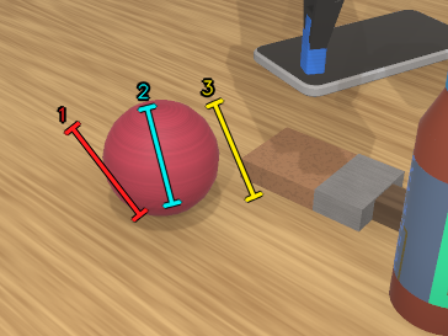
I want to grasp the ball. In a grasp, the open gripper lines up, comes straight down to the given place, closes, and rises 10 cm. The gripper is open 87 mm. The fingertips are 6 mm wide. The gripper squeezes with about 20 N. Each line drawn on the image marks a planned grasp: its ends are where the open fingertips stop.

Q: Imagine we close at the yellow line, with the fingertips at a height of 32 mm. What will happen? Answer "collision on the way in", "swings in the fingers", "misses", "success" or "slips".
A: misses
